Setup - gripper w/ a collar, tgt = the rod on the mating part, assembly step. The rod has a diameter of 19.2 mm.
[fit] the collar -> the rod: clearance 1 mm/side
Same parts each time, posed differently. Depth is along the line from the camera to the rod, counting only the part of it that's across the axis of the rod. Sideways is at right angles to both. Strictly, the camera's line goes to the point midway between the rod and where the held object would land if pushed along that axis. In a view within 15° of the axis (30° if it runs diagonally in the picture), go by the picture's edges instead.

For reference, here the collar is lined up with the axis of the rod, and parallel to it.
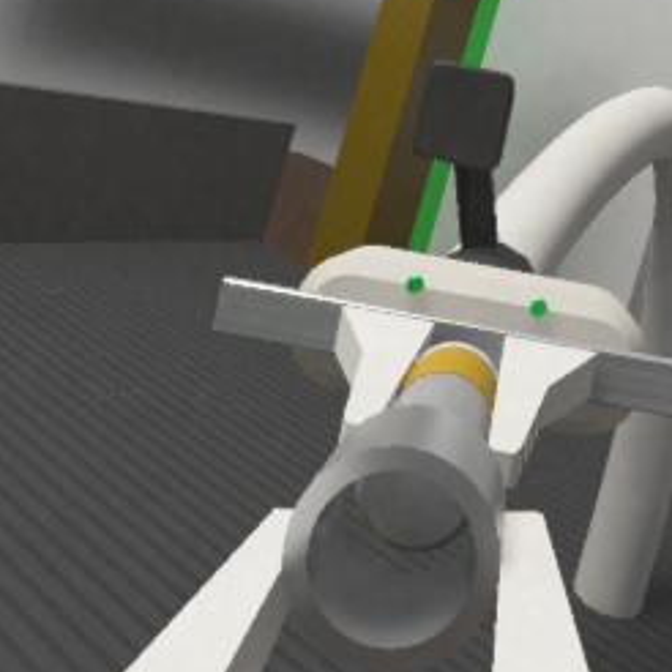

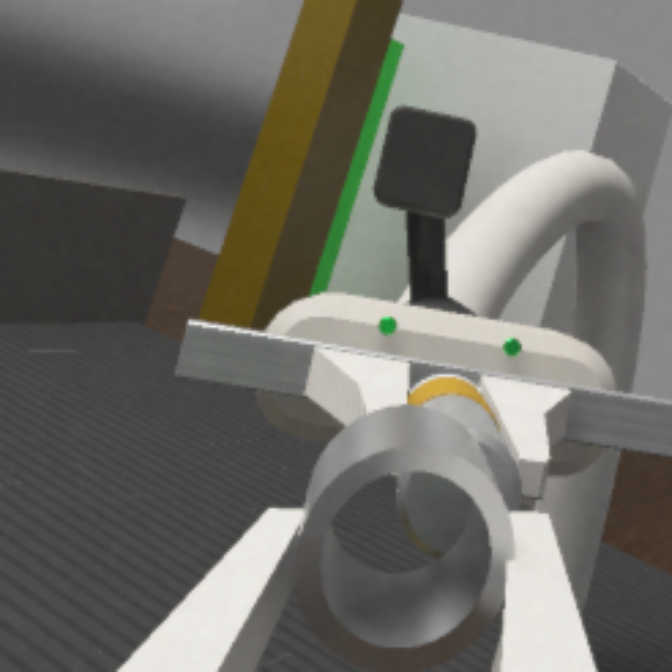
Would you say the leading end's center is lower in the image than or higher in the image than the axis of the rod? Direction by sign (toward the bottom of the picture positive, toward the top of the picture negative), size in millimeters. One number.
-0.5

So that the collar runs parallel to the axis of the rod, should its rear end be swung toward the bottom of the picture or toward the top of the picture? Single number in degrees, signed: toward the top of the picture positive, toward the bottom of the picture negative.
+5

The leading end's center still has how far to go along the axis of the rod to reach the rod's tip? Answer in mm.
Hard to tell from nearly end-on: probably 0 to 8 mm. A look from the side would settle it.

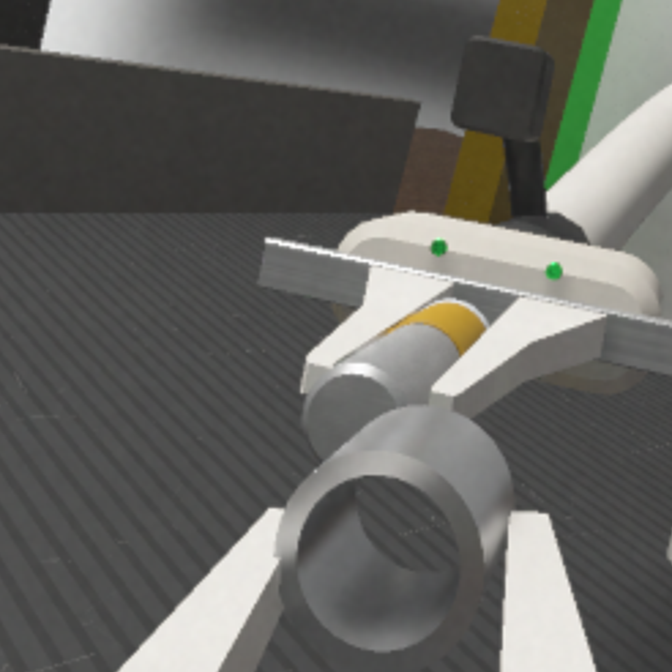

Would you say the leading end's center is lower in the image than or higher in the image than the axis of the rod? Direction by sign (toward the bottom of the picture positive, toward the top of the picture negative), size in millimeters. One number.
+5.7

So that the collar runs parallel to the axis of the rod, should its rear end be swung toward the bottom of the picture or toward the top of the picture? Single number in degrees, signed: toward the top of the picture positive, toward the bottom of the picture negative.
0
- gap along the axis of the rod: 16.2 mm

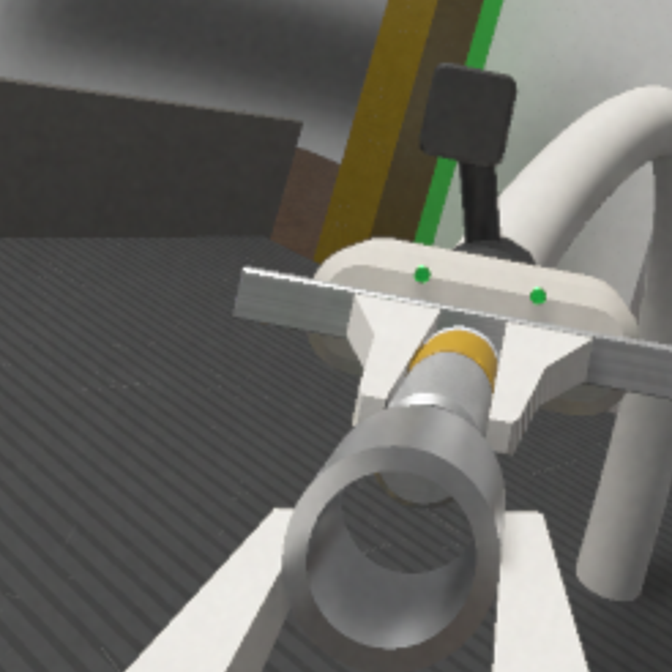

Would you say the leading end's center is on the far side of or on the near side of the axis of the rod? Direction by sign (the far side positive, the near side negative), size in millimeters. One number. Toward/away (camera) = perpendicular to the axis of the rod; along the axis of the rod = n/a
+0.3

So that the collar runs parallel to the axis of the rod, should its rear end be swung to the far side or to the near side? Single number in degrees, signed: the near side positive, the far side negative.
0
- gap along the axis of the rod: 20.1 mm

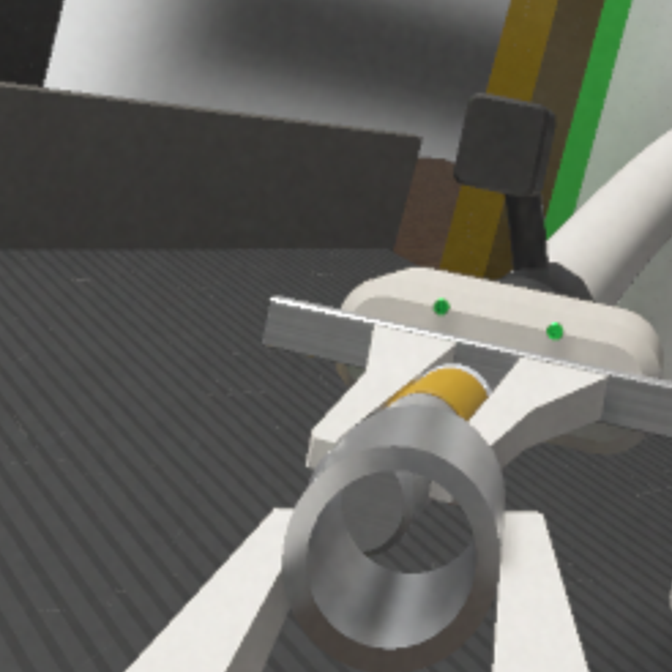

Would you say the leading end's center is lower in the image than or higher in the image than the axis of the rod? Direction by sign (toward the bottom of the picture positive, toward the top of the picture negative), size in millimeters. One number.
-7.8

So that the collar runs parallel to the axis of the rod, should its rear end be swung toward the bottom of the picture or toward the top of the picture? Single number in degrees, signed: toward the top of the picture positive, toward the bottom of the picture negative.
0
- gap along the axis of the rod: 20.4 mm

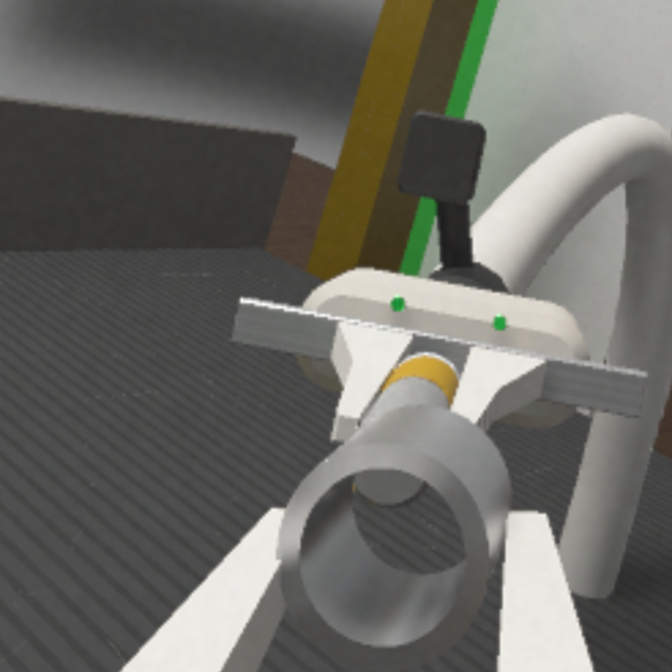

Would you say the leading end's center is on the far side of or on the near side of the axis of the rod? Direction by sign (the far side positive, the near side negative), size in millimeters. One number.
-16.5
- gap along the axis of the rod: 58.3 mm

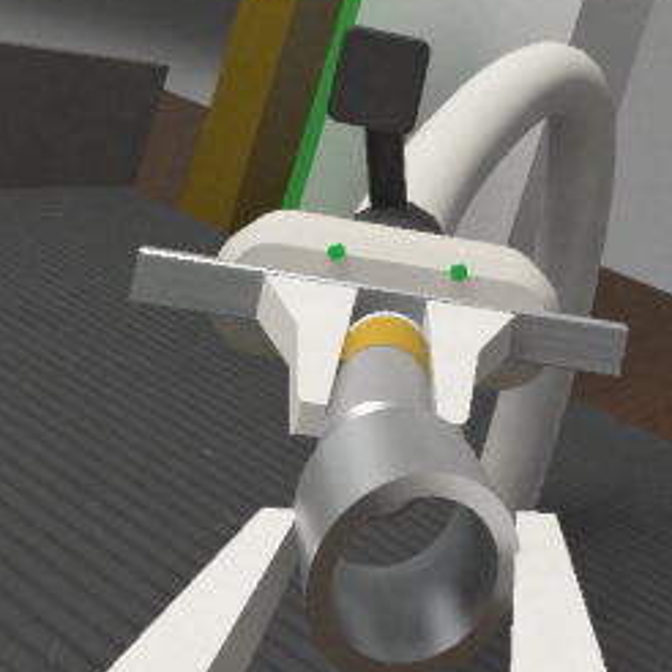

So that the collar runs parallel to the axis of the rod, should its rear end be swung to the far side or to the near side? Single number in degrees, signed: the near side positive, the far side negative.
+5
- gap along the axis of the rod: 12.7 mm

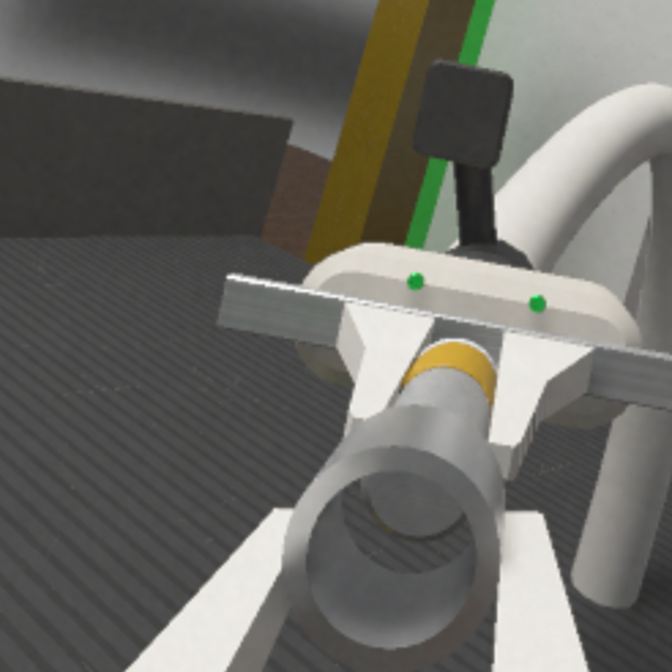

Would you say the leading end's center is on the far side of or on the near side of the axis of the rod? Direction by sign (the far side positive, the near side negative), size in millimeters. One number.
-0.4

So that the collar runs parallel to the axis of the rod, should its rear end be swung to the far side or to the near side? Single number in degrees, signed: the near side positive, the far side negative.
0
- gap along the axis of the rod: 8.5 mm
